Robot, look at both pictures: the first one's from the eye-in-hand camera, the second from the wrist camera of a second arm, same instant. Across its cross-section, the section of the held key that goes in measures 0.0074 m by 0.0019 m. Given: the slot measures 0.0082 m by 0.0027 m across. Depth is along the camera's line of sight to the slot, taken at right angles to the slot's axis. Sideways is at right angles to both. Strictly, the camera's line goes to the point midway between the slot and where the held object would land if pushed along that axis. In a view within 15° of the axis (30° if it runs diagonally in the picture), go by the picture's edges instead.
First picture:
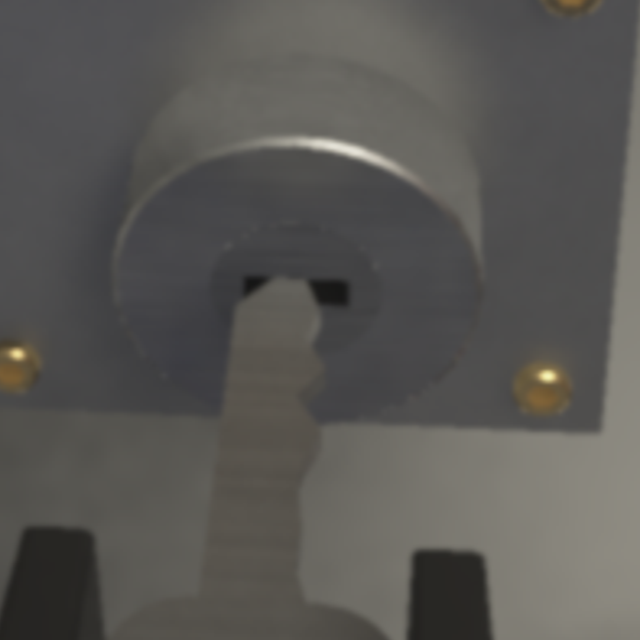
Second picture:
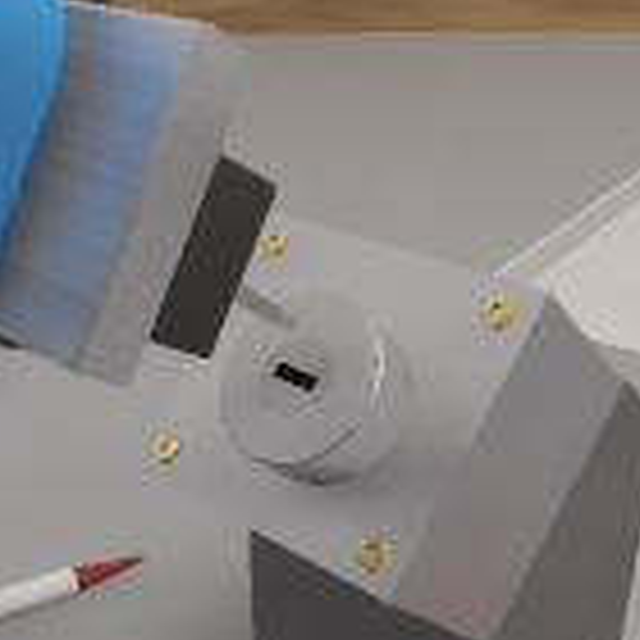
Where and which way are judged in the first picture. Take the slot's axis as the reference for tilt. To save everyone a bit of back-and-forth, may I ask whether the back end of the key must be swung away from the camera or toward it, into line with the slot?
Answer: Toward
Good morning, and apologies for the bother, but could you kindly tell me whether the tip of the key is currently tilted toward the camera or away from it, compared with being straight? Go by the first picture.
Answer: Toward
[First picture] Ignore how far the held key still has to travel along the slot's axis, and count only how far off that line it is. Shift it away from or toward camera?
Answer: Away
